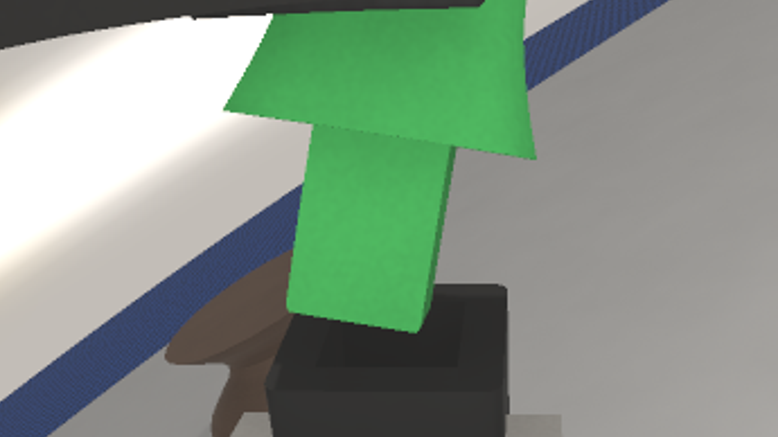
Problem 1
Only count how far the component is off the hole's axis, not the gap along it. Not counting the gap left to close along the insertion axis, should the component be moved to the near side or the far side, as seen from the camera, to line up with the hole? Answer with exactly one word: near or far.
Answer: far
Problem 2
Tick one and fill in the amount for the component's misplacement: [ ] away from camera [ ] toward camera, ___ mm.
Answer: Toward camera, 2.6 mm
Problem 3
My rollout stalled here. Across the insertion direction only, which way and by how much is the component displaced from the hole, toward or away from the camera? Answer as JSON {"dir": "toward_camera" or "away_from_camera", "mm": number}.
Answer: {"dir": "toward_camera", "mm": 2.6}
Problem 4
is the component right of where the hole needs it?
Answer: no
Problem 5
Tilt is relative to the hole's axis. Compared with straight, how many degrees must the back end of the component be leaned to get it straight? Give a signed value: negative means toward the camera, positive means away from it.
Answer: -17°
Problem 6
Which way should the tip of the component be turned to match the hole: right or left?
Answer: Right
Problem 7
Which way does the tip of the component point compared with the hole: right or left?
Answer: Left
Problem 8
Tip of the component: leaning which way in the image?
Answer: Left
